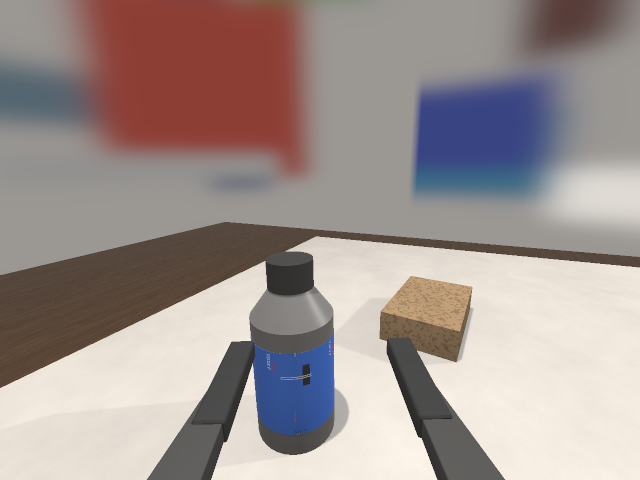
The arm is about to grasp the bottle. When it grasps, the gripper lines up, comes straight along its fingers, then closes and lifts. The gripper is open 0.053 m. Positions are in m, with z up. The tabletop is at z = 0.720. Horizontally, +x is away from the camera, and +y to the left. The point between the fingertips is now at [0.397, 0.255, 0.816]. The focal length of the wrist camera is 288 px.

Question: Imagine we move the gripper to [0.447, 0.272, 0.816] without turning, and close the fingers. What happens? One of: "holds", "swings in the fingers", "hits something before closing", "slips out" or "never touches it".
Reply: slips out

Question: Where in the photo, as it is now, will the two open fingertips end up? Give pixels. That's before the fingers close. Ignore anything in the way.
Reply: [244, 296] and [337, 294]

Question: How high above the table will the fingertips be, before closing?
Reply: 0.096 m
